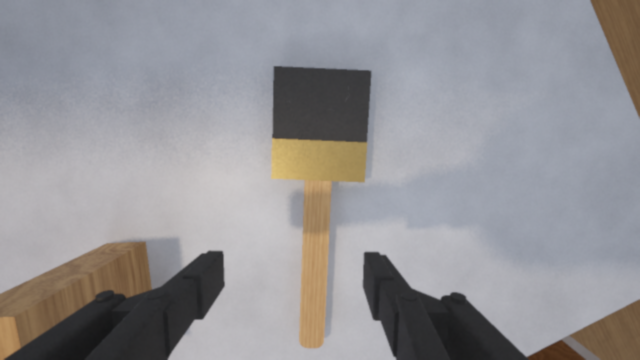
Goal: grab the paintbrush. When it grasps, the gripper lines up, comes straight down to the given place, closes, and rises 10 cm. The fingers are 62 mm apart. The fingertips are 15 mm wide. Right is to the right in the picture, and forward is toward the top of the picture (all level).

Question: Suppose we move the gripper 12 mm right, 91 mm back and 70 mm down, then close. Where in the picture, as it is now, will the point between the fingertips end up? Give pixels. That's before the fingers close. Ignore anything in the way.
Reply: (319, 342)

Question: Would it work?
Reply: Yes

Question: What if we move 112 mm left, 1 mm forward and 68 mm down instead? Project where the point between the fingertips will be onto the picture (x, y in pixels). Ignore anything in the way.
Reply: (138, 223)

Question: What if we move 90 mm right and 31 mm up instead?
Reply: (550, 309)

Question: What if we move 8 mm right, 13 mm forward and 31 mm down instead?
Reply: (312, 222)

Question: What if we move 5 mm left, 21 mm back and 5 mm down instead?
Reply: (284, 306)
